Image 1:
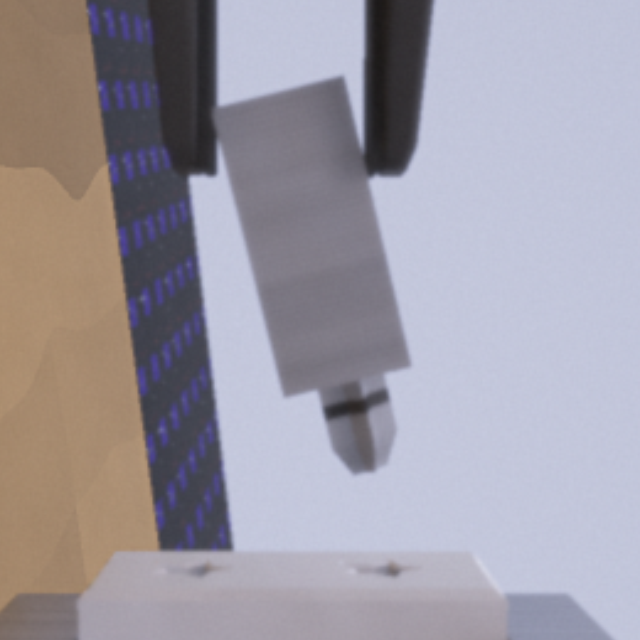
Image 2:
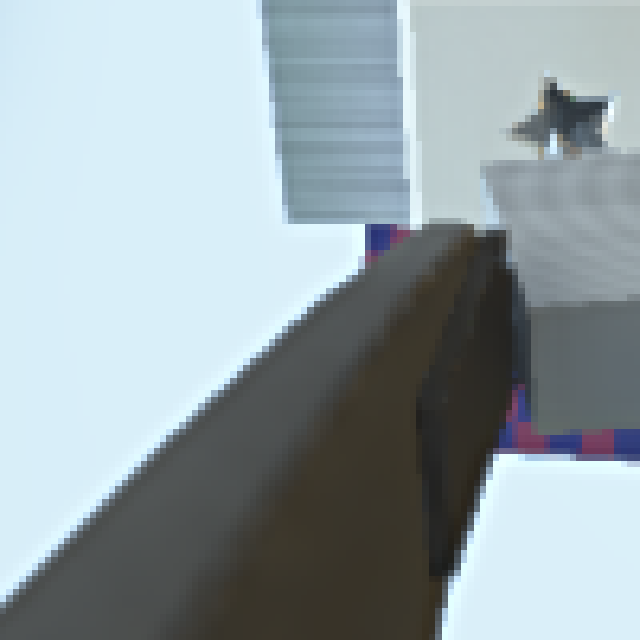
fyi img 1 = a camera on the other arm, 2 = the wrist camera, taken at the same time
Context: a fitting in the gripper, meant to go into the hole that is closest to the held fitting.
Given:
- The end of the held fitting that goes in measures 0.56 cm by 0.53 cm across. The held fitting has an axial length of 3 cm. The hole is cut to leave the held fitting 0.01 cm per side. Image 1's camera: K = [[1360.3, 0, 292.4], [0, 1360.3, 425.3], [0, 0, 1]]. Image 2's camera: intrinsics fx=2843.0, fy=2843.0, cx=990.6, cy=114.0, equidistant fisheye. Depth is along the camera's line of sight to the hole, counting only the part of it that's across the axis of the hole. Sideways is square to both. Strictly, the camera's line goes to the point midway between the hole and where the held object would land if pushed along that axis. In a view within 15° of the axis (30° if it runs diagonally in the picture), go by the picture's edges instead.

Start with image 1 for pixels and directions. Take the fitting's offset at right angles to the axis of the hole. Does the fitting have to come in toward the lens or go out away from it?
out
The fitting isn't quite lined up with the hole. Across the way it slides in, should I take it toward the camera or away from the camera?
away
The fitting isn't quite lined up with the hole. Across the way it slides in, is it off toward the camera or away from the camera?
toward
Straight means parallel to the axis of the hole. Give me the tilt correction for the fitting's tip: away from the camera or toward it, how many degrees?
Toward the camera, 6°
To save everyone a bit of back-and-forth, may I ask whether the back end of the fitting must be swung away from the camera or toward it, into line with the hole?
Away
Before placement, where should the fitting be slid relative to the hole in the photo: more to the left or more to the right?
It should be slid more to the right.
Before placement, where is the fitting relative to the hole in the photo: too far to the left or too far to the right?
It's too far to the left.
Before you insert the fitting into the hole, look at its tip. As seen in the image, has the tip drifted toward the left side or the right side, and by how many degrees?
The right side, 14 degrees
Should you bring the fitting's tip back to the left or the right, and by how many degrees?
The left, 14°
